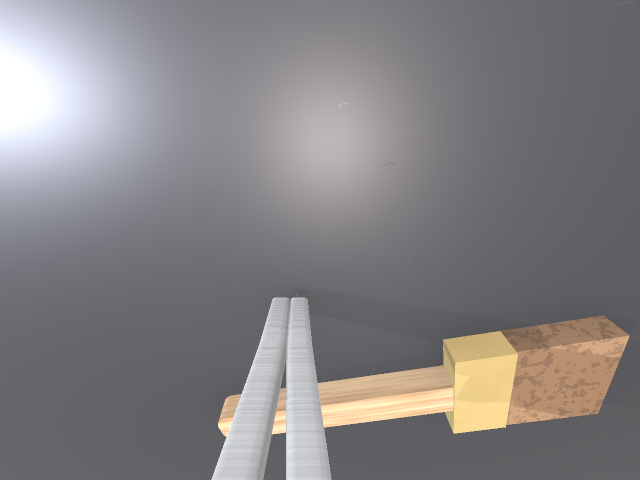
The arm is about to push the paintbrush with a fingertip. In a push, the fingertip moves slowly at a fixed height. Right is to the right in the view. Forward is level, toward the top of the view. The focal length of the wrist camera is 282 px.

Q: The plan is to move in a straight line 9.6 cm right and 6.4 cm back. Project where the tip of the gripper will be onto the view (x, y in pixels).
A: (483, 402)

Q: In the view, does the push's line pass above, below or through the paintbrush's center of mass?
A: Through it

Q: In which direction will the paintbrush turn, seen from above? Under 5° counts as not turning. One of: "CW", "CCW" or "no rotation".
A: no rotation

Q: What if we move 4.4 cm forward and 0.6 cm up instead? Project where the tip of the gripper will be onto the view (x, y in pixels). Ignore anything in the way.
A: (282, 211)

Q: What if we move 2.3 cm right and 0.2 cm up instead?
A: (348, 309)
